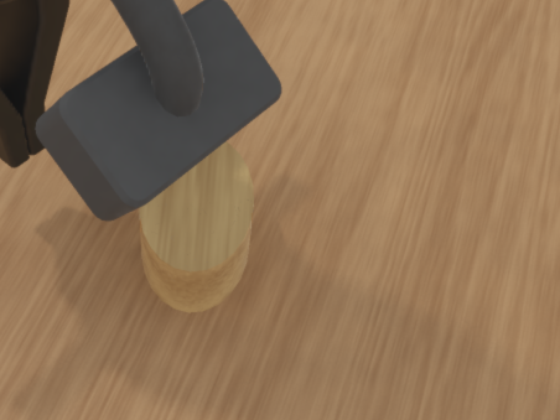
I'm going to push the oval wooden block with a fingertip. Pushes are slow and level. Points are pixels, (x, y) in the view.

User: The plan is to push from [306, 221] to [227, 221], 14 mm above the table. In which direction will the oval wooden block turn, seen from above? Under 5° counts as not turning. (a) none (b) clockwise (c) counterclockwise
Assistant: a
